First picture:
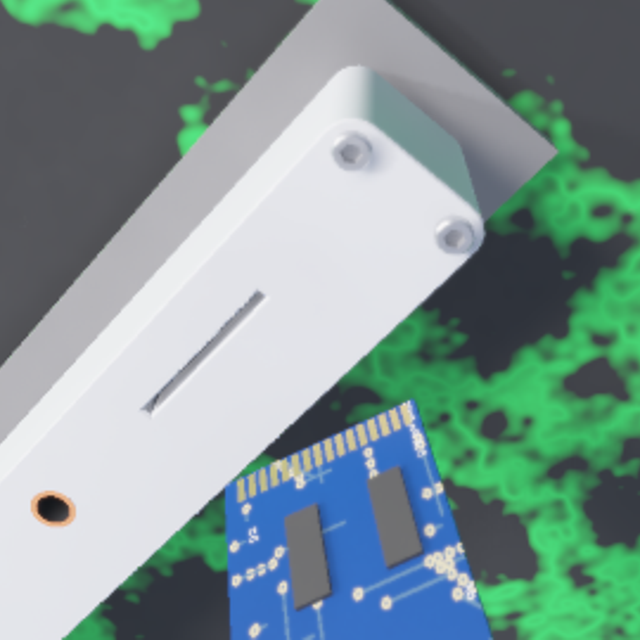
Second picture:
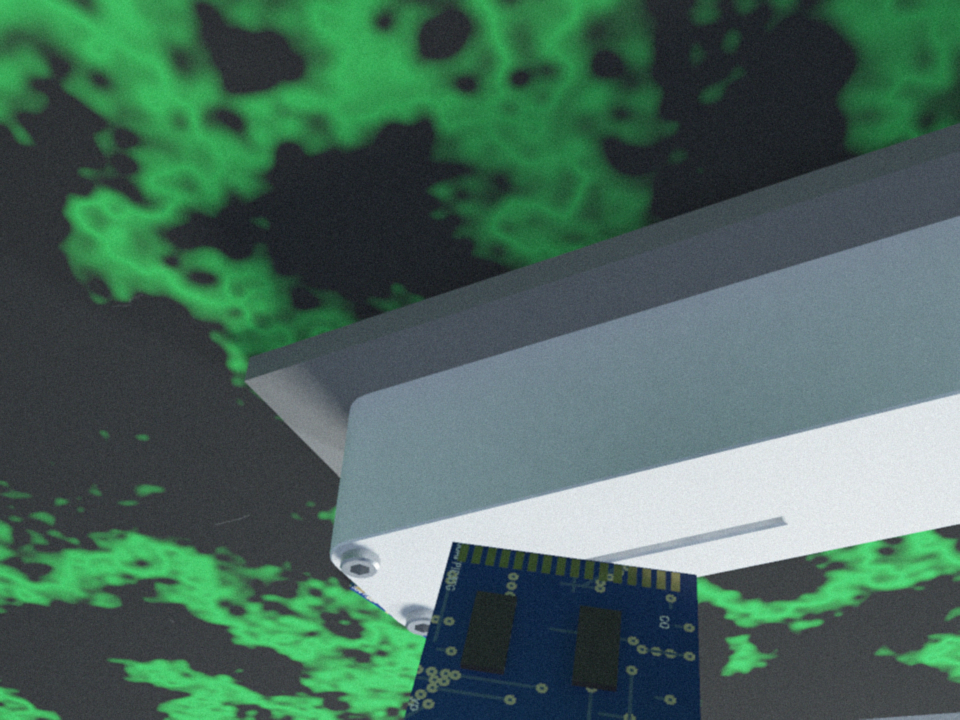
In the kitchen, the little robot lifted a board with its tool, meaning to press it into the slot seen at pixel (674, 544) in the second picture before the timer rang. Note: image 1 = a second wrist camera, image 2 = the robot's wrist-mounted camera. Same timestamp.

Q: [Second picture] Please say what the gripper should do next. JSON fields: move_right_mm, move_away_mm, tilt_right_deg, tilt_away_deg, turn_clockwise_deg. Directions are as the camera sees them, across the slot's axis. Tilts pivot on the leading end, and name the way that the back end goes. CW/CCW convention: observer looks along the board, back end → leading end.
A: {"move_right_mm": 15.5, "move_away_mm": 17.8, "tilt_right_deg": 6, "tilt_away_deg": 17, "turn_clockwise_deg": -25}
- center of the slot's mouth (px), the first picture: (202, 356)
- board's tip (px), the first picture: (320, 444)
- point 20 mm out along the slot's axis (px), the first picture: (171, 443)
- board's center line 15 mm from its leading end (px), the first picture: (336, 537)
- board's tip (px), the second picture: (572, 560)
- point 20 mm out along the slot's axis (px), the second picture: (688, 661)
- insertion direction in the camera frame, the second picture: [0.02, -0.75, 0.67]
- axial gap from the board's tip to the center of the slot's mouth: 12.2 mm
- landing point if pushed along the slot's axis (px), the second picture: (569, 489)
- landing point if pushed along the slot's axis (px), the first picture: (325, 390)
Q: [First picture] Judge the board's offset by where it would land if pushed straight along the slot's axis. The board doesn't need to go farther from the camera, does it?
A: No, it doesn't.
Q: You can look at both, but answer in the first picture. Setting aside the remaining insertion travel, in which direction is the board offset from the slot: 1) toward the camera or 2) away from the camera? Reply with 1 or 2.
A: 2
